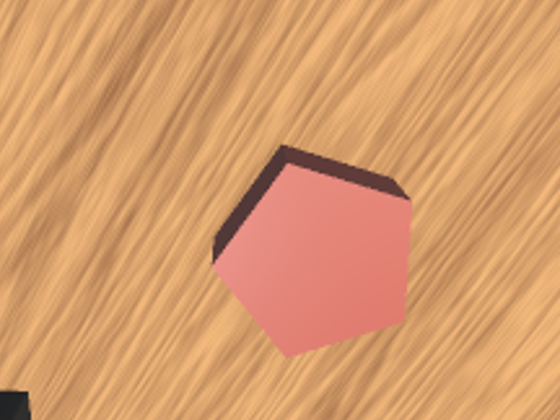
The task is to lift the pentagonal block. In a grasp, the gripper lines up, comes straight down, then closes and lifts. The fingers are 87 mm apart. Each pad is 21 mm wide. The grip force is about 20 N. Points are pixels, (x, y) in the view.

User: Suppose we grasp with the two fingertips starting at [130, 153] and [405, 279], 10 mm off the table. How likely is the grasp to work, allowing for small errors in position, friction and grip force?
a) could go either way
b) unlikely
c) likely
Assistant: a
